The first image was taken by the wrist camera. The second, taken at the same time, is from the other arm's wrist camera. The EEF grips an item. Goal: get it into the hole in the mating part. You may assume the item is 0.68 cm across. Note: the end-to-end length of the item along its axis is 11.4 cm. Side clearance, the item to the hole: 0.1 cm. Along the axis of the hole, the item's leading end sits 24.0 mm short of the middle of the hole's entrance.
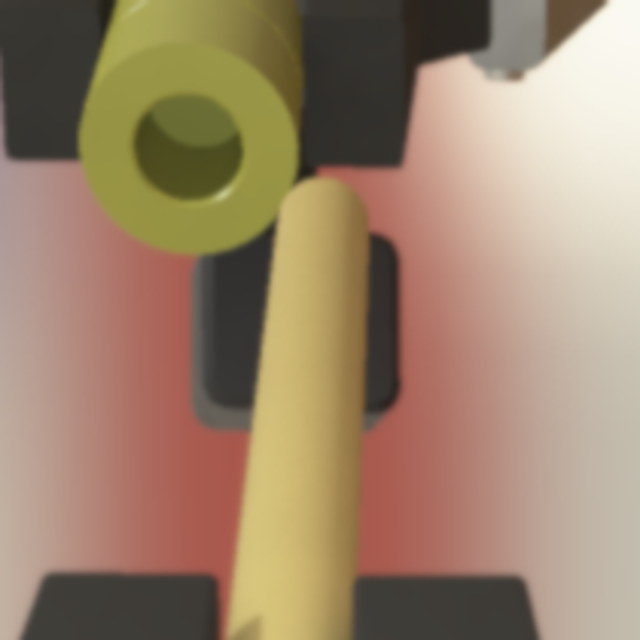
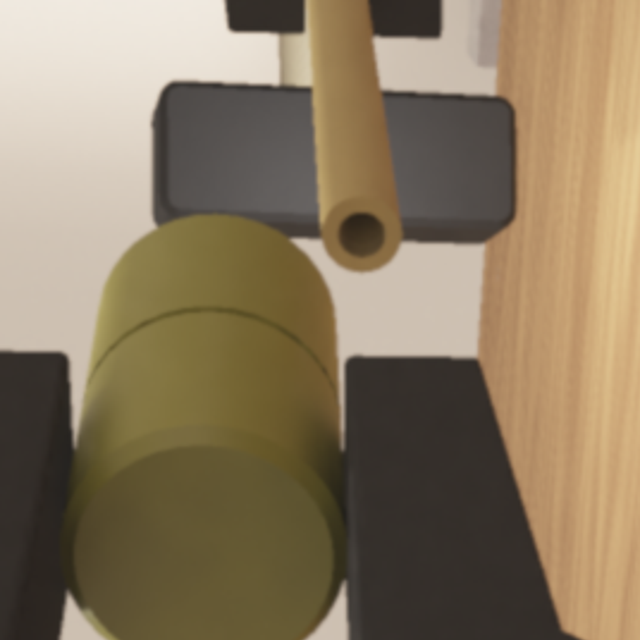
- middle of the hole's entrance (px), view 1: [188, 150]
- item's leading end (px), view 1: [324, 222]
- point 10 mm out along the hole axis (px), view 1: [182, 185]
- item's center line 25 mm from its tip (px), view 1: [316, 323]
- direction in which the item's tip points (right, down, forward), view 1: [-0.10, -0.47, 0.88]
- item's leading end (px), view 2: [361, 234]
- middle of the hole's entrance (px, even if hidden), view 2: [218, 326]
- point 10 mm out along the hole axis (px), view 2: [221, 276]
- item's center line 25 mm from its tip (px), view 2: [352, 145]
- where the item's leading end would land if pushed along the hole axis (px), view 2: [370, 347]
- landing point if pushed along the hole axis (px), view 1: [328, 135]
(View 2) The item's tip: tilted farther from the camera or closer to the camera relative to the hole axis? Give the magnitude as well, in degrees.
1° closer
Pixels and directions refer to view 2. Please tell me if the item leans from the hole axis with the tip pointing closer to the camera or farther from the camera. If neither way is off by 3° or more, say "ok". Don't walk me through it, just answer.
ok
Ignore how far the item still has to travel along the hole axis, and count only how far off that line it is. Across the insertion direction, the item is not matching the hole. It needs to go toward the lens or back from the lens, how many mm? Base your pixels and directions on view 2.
Toward the lens, 1.7 mm.
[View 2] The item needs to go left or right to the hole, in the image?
Left
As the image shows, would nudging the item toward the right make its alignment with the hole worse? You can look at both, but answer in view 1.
Yes
